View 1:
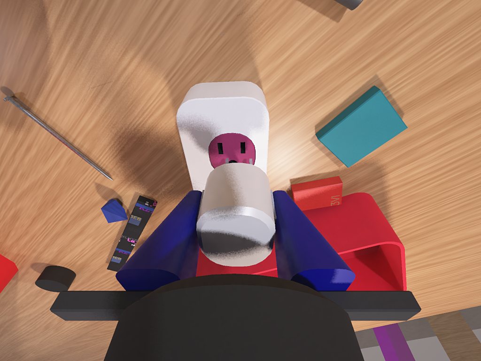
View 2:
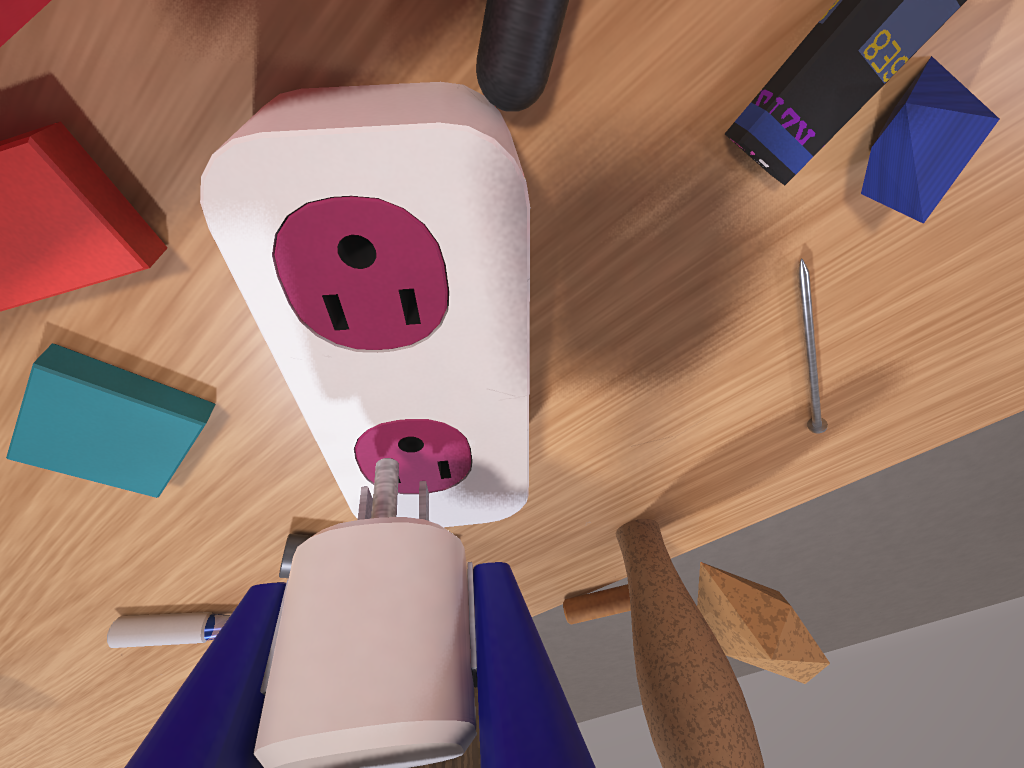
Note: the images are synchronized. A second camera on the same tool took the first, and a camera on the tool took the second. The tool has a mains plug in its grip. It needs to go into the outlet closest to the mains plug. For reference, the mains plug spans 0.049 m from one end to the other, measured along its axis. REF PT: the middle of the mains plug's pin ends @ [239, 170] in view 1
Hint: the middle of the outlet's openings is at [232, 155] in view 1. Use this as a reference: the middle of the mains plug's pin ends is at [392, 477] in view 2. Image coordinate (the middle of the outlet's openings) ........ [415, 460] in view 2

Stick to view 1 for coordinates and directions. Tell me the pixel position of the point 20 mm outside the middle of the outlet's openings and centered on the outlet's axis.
[231, 178]
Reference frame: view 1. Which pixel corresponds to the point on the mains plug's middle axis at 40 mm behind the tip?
[236, 225]
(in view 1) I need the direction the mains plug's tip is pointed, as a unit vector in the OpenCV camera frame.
[0.02, -0.61, 0.79]
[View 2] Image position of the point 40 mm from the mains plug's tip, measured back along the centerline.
[379, 692]
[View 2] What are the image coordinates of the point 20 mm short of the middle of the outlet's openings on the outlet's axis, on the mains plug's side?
[410, 537]
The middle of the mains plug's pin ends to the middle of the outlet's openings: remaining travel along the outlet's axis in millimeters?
7.9 mm
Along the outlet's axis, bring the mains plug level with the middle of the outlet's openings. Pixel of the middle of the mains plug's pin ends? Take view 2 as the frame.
[395, 449]
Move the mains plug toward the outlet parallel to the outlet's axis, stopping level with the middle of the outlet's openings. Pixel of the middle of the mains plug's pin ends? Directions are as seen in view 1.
[239, 162]
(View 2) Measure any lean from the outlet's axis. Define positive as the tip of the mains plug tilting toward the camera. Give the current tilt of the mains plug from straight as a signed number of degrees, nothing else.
2.8
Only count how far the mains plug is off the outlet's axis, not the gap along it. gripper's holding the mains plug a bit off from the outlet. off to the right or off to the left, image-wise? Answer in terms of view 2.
to the left
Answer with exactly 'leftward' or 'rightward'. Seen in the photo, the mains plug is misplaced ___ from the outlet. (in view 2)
leftward
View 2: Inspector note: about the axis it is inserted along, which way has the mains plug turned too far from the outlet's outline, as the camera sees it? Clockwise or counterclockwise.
clockwise
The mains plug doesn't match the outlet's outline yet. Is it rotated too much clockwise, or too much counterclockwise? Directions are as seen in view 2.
It's rotated too much clockwise.
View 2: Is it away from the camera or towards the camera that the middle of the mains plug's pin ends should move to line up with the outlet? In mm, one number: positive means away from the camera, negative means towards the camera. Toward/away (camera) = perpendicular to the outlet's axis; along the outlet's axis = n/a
3.8
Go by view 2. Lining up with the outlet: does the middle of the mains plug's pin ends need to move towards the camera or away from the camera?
Away
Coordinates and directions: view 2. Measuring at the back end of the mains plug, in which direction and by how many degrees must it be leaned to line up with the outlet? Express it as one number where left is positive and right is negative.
+1.8°
